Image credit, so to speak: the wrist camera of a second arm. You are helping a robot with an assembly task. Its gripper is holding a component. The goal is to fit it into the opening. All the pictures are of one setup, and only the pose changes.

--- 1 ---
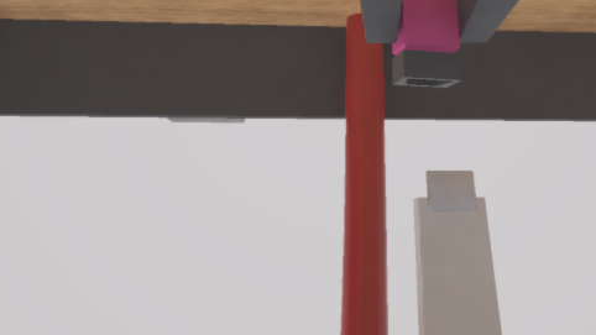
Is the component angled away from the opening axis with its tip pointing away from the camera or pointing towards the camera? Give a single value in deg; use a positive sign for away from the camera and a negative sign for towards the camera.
7

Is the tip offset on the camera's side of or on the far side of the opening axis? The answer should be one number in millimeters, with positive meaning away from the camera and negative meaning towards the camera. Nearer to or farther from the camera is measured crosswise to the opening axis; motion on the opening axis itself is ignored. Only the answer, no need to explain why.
-2

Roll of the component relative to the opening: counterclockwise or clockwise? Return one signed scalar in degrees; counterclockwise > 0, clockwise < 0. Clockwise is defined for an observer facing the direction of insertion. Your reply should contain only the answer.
6
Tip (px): (446, 172)

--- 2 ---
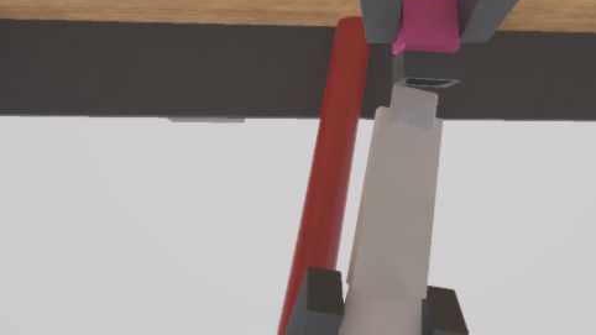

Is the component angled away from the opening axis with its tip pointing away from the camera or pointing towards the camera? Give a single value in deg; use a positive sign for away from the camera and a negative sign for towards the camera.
4

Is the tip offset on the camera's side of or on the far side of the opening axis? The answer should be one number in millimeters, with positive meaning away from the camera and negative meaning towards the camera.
-3

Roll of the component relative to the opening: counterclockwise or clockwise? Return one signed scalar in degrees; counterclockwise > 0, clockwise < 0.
0
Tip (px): (412, 91)

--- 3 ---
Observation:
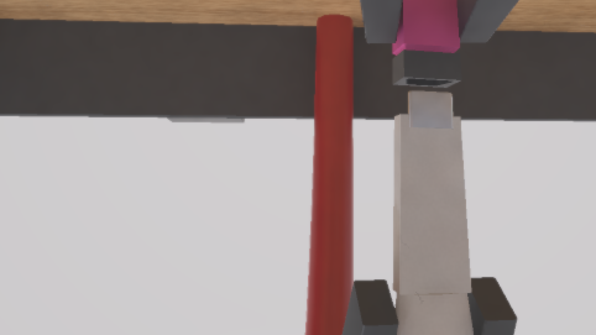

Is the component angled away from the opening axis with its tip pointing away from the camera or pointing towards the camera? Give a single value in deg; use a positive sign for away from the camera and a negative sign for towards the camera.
0

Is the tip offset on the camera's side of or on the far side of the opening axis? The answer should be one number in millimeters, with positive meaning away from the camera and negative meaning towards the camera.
0

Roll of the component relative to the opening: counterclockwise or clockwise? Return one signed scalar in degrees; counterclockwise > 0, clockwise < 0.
0
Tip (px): (426, 93)

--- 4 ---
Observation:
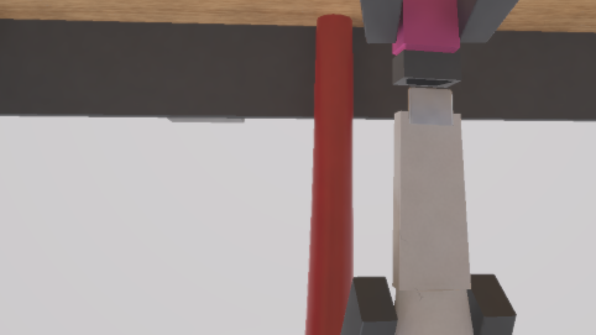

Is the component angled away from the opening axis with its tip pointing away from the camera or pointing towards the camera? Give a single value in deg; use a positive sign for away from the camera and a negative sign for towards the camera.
0

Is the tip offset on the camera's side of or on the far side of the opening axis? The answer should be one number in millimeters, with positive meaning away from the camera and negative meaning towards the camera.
0

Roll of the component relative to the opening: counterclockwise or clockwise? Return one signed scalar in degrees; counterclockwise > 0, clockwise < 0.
0
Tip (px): (426, 90)
